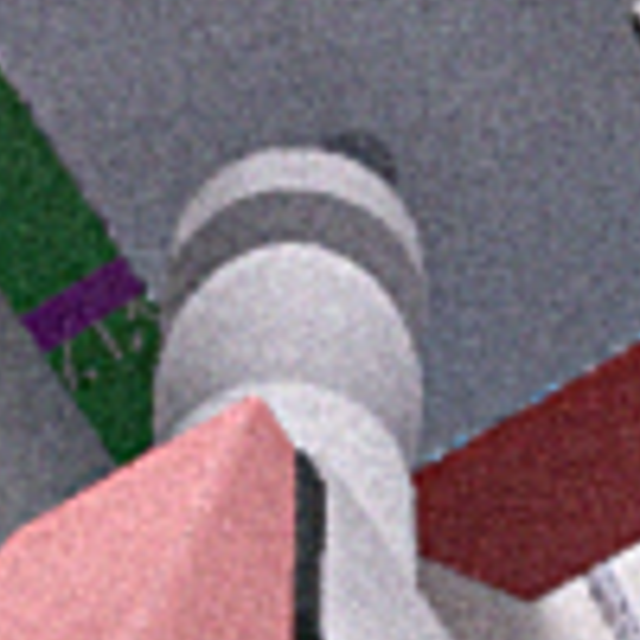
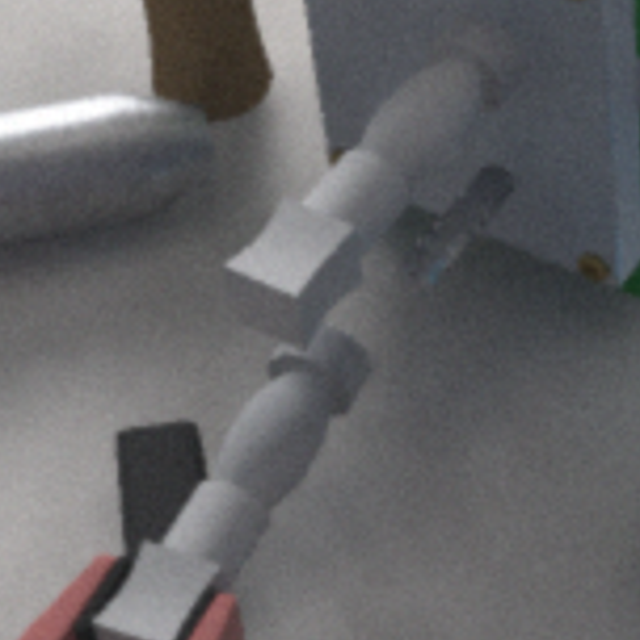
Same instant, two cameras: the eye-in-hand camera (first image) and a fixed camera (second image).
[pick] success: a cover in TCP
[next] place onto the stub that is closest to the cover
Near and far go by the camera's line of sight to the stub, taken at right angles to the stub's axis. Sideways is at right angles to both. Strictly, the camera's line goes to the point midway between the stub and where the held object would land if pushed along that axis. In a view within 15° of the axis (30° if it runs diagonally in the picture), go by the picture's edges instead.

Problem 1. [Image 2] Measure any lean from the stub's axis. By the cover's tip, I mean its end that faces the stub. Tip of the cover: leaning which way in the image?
Left
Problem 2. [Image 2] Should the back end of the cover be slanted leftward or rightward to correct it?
It should be slanted leftward.
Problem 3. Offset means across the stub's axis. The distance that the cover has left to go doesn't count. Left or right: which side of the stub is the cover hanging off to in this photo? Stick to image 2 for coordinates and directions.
left
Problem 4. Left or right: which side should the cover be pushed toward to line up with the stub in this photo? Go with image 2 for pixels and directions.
right
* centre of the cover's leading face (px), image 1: [295, 271]
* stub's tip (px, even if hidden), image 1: [339, 253]
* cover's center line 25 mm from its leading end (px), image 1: [286, 412]
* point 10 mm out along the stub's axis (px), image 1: [333, 283]
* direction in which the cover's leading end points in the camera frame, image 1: [0.06, -0.45, 0.89]
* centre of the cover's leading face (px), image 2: [331, 351]
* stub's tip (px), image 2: [409, 285]
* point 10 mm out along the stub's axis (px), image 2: [380, 320]
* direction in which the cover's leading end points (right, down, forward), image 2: [0.33, -0.74, 0.58]
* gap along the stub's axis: 20.5 mm
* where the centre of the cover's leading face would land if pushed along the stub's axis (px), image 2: [392, 278]
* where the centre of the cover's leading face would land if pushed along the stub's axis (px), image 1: [309, 210]
